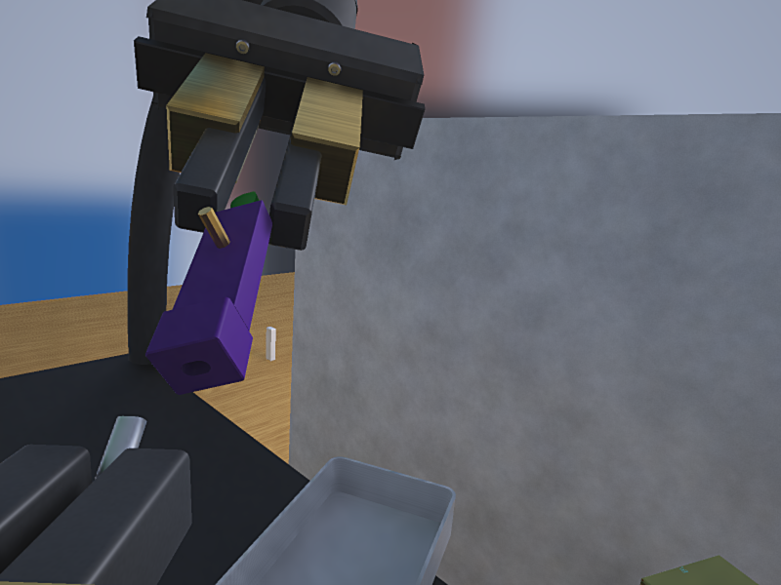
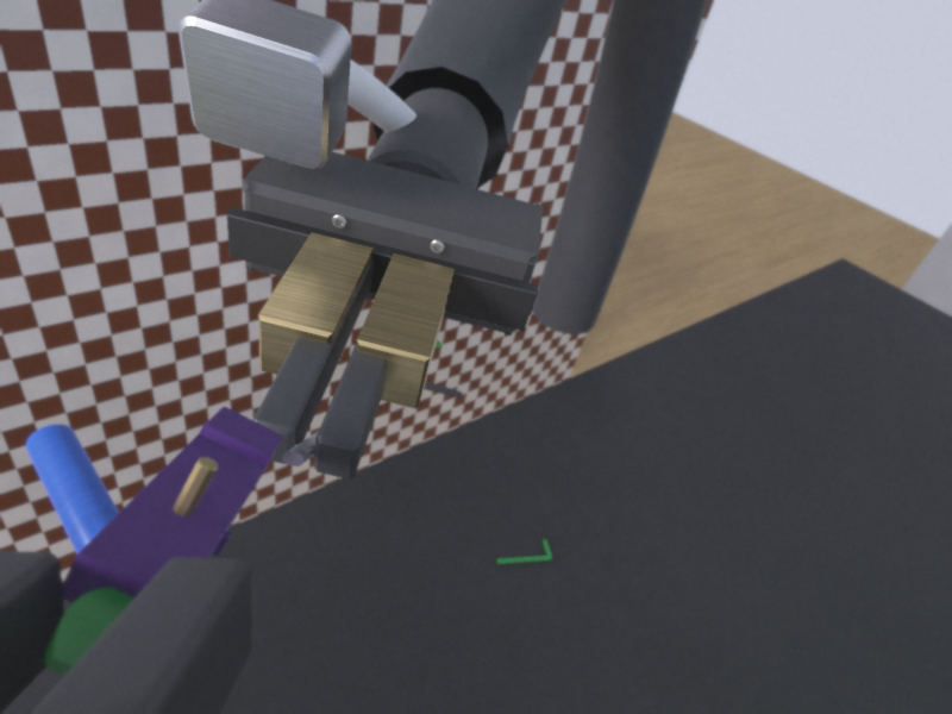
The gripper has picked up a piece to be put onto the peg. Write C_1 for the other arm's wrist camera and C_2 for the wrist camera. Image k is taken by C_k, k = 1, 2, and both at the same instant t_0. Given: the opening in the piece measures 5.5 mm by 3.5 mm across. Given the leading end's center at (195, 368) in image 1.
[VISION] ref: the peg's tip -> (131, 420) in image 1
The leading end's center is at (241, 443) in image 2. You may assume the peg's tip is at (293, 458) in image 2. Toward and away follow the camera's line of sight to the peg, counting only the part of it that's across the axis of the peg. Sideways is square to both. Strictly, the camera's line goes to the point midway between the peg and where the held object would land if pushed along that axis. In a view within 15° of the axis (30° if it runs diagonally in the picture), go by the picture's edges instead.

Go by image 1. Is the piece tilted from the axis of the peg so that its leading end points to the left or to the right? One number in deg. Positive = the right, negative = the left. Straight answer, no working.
-2
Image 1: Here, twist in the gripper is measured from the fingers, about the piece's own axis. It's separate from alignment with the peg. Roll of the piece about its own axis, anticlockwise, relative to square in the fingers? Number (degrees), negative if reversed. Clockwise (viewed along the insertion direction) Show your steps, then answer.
Across its leading end, its midline runs from (160, 376) to (231, 360)
Square in the fingers, that would run from (155, 363) to (235, 372)
So it's rolled about 28° clockwise
Answer: -28
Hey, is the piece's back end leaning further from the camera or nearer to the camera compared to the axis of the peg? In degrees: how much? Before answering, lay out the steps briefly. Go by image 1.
Leading end at (195, 368)
50 mm back along its center line: (240, 225)
If it were straight, that would be at (246, 189)
The difference has a component of 32.6 px further from the camera
At about 2.8 px/mm, that's 32.6 / 2.8 = 11.6 mm
Its back end leans asin(11.6 / 50) = 13° that way, so its leading end points nearer to the camera
Answer: further, 13°
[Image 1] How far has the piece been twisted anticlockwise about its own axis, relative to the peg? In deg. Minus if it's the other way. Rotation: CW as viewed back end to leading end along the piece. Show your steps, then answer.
Across its leading end, its midline runs from (160, 376) to (231, 360)
Matched to the peg, that would run from (156, 369) to (235, 367)
So it's rolled about 16° clockwise
Answer: -16
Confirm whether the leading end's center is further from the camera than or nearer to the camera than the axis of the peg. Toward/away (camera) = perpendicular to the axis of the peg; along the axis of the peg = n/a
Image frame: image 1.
nearer
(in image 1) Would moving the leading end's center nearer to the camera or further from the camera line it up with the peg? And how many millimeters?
further, 6.5 mm
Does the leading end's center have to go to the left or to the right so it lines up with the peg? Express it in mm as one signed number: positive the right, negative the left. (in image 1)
-7.8
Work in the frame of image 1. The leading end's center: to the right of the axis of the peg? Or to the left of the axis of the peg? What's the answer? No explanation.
right
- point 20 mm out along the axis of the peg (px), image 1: (164, 326)
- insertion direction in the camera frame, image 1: [-0.03, 0.79, -0.61]
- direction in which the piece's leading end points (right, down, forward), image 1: [0.05, 0.63, -0.77]
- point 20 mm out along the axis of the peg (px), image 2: (268, 476)
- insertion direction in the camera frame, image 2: [-0.03, -0.02, 1.00]
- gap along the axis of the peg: 9.3 mm
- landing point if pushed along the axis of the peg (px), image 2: (254, 437)
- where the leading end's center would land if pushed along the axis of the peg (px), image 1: (182, 415)
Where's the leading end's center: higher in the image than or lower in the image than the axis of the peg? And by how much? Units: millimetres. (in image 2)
higher, 8.8 mm
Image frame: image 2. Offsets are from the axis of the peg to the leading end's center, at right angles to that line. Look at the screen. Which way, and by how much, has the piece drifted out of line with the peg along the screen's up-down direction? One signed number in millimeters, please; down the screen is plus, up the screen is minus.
-8.8 mm
